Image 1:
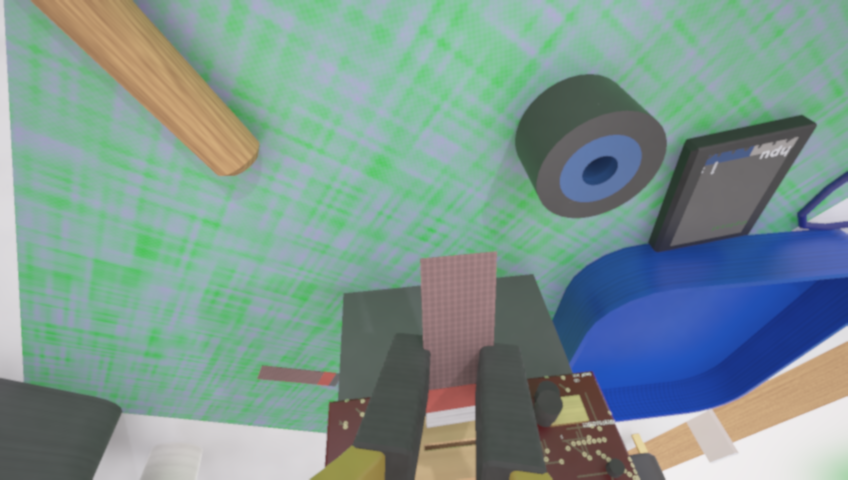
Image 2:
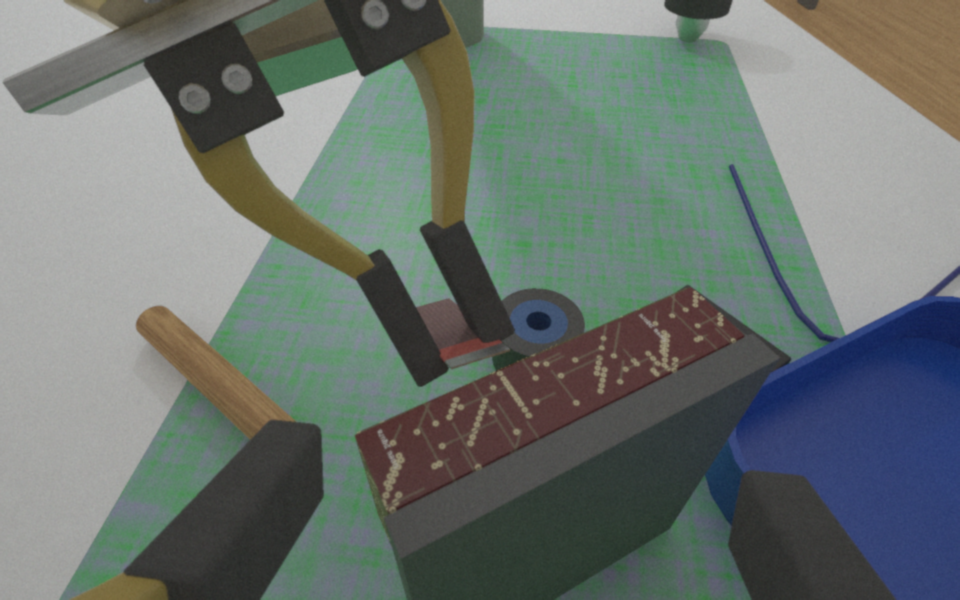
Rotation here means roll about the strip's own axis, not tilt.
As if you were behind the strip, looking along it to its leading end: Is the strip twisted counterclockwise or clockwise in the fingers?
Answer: counterclockwise
